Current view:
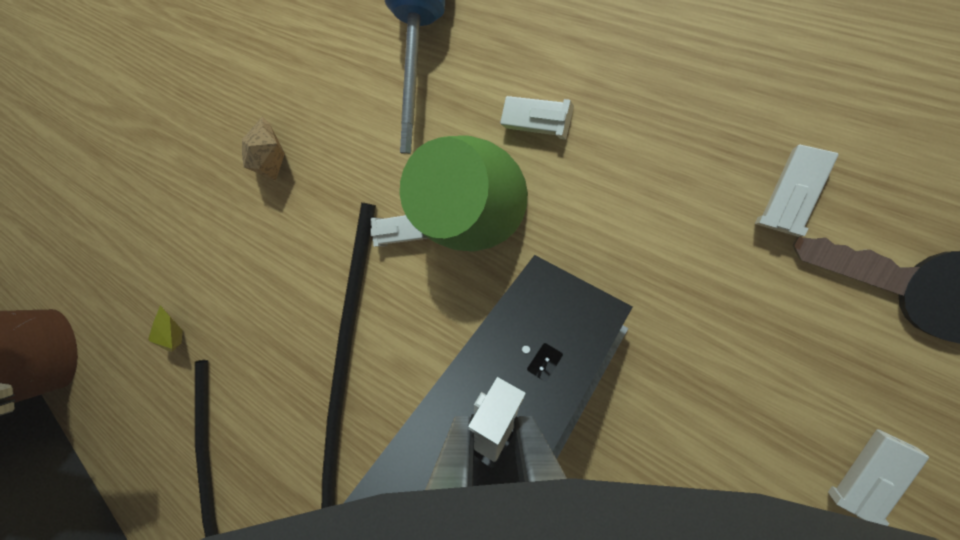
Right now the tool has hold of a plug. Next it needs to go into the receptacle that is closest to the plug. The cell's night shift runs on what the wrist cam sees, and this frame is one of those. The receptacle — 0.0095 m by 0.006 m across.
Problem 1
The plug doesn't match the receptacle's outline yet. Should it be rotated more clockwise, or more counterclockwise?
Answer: It should be rotated more clockwise.
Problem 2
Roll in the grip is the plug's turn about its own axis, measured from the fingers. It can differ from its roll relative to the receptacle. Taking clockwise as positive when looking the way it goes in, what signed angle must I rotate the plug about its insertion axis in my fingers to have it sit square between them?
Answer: -31°
